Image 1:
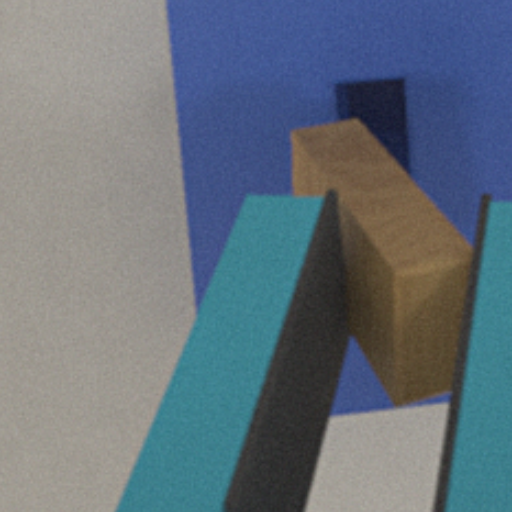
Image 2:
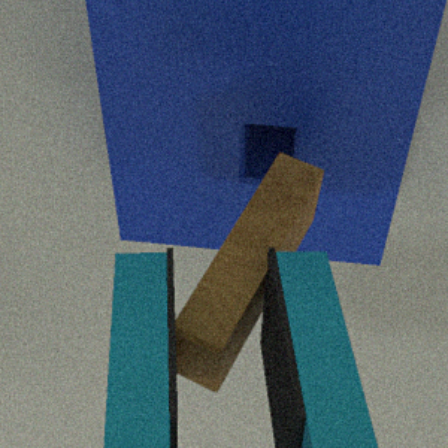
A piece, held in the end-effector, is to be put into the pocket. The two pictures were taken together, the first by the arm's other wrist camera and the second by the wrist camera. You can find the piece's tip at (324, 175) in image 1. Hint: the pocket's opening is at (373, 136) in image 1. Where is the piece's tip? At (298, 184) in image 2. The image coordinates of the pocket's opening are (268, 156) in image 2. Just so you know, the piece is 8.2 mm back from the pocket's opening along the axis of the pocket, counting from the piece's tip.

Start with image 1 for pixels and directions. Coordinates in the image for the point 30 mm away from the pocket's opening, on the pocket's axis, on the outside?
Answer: (363, 235)
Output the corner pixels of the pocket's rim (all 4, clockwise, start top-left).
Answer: (334, 85), (404, 80), (411, 185), (341, 192)
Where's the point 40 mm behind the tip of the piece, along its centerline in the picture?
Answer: (425, 314)
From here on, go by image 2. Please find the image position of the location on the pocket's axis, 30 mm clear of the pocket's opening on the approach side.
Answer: (255, 278)
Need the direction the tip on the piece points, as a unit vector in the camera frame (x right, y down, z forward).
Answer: [0.48, -0.69, 0.55]
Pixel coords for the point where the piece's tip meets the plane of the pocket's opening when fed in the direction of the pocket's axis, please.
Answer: (301, 153)
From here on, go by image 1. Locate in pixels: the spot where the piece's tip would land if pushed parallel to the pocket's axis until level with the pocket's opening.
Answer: (329, 151)
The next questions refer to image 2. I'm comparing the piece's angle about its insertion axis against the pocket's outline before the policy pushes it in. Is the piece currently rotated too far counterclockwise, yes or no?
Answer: No.
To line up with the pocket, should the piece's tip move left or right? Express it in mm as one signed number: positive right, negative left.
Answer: -6.4
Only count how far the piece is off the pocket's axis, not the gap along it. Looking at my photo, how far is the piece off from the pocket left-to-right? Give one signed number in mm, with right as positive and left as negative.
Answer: +6.4 mm
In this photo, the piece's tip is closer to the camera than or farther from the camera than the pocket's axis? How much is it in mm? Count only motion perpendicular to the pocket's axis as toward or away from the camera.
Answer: closer, 1.8 mm
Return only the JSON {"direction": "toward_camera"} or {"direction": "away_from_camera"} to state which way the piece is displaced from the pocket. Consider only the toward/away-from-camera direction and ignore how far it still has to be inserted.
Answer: {"direction": "toward_camera"}
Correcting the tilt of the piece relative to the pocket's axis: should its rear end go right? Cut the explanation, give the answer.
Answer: yes
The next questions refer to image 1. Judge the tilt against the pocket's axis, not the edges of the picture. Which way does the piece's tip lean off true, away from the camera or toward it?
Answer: Away
